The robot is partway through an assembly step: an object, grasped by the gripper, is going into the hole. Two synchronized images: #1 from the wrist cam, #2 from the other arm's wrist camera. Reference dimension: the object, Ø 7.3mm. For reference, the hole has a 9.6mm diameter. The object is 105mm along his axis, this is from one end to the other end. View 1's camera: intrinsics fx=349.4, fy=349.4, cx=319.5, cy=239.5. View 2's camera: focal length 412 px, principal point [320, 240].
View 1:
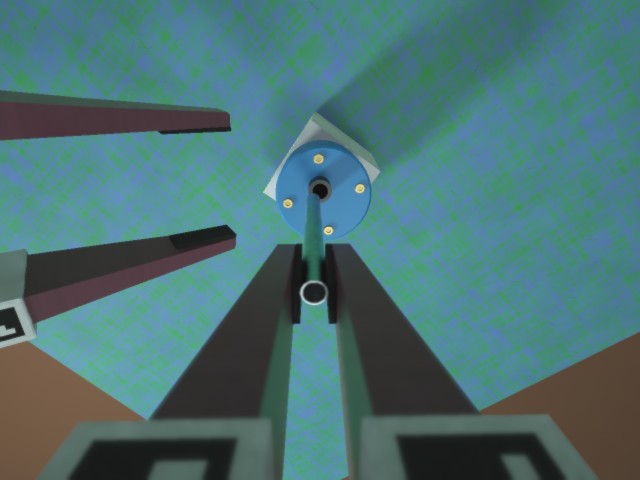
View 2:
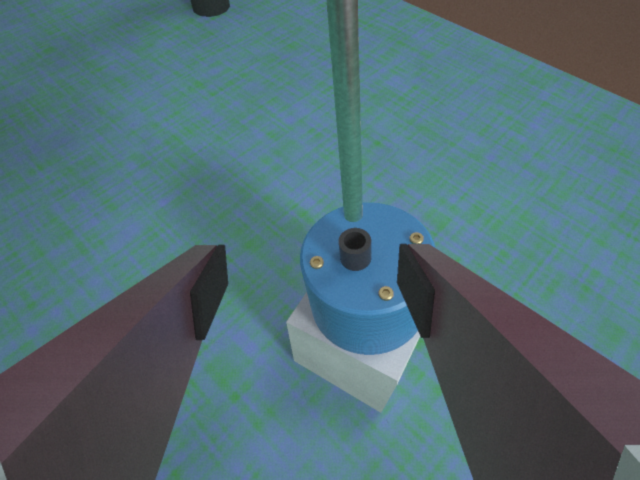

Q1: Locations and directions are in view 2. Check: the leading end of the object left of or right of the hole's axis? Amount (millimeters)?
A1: 0.0 mm

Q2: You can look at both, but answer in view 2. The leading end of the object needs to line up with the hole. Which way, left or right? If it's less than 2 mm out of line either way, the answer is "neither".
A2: neither

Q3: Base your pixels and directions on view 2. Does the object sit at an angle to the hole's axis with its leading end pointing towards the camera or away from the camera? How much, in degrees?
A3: 0 degrees

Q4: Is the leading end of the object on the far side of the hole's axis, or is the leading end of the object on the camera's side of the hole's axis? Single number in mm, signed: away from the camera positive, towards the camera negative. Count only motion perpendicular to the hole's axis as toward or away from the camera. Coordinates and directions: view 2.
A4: -4.4

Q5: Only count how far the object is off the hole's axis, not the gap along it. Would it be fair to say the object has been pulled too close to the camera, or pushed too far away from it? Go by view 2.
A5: pulled
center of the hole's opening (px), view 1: [320, 191]
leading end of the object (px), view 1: [313, 199]
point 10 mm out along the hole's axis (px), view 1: [320, 195]
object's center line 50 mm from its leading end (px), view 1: [313, 228]
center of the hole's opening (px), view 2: [354, 240]
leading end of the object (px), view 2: [353, 214]
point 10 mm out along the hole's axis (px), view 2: [354, 226]
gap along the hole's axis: 22.7 mm
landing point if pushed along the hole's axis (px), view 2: [355, 248]
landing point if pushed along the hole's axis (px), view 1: [312, 190]
